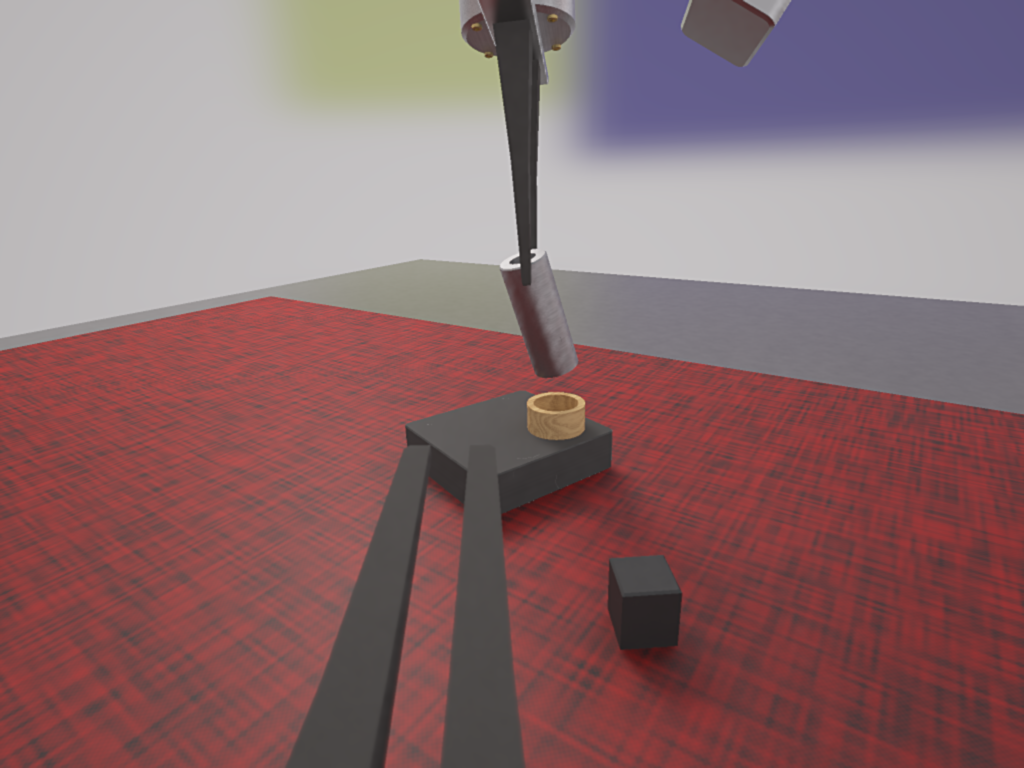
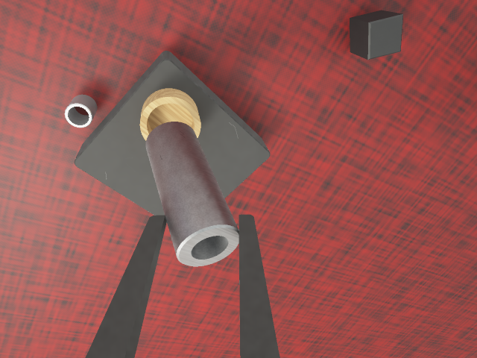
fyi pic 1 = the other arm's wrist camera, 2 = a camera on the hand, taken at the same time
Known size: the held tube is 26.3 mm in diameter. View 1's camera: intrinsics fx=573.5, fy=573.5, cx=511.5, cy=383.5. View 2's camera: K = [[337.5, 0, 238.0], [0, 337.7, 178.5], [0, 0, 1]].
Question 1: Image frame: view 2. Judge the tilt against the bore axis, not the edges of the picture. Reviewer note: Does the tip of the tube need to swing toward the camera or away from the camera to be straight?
The tip needs to swing 14° away from the camera.
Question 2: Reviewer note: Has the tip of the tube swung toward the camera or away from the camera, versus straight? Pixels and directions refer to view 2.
The tip has swung 14° toward the camera.
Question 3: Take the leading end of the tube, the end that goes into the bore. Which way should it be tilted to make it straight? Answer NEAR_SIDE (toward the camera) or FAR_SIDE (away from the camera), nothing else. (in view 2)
FAR_SIDE
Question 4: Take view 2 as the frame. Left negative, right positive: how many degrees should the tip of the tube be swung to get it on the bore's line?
11°
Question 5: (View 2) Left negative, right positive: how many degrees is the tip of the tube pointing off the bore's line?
-11°
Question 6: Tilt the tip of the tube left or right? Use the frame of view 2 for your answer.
Right
